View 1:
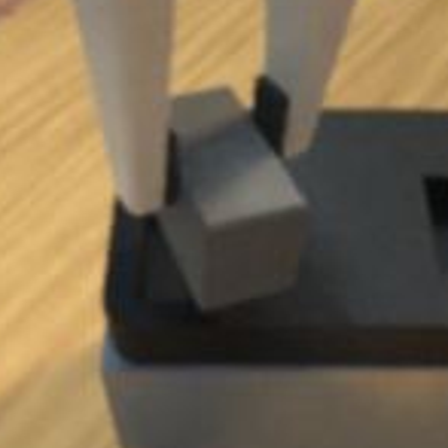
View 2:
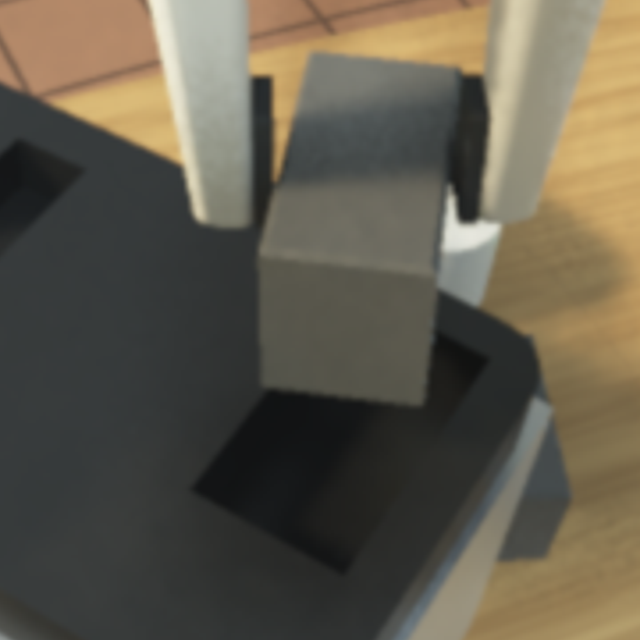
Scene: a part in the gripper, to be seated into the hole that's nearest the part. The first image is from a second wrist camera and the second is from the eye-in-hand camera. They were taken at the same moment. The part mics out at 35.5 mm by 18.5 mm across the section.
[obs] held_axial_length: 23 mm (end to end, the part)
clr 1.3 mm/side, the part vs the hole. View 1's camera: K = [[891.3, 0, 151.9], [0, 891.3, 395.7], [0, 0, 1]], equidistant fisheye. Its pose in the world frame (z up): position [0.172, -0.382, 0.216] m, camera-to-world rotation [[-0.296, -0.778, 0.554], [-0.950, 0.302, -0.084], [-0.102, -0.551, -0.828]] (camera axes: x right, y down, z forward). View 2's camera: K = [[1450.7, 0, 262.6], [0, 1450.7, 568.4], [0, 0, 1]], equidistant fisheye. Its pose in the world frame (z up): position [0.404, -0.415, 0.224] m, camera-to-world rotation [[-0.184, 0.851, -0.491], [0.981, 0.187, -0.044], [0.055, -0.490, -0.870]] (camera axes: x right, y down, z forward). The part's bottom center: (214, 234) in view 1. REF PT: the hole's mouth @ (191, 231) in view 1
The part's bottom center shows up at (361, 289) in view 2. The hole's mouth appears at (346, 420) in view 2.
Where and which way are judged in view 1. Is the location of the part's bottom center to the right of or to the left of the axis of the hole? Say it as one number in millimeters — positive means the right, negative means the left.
4.6

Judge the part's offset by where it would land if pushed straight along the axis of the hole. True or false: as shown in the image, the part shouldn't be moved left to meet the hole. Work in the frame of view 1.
False

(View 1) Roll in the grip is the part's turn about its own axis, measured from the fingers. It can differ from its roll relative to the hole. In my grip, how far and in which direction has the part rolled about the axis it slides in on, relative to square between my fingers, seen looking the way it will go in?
11° clockwise

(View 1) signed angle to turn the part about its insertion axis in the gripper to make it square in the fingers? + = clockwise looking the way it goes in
-11°

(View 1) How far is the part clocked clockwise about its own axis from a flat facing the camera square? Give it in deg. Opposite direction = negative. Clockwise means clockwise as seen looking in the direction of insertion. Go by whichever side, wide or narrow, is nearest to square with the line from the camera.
-23

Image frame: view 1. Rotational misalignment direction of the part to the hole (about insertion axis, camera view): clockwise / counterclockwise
counterclockwise

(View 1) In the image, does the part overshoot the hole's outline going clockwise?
No.

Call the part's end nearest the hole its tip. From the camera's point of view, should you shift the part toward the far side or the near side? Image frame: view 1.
The far side
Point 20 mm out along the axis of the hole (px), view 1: (184, 161)
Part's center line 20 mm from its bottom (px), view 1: (218, 159)
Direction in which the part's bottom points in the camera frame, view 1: [0.01, 0.54, 0.84]
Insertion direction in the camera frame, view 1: [0.10, 0.55, 0.83]
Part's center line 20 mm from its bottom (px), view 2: (367, 166)
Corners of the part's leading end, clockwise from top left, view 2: (311, 188), (442, 203), (416, 404), (269, 386)
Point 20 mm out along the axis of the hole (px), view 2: (365, 317)
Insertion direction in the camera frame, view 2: [-0.05, 0.49, 0.87]
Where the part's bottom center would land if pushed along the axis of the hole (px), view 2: (352, 341)
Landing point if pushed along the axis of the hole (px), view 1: (216, 269)
